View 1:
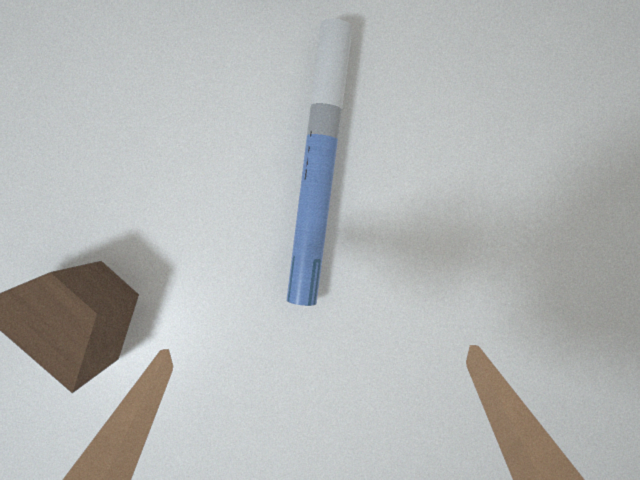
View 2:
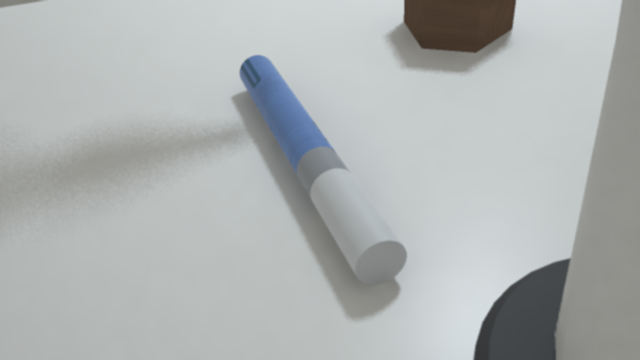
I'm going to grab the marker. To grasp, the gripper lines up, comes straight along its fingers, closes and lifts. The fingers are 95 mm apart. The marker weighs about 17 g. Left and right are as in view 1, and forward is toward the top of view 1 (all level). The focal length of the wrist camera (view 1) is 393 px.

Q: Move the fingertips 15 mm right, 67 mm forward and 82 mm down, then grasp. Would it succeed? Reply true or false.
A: true

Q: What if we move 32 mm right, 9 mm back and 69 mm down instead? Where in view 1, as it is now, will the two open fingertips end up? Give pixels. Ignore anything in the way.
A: (288, 323) and (478, 321)

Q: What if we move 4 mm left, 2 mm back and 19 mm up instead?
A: (131, 391) and (479, 386)
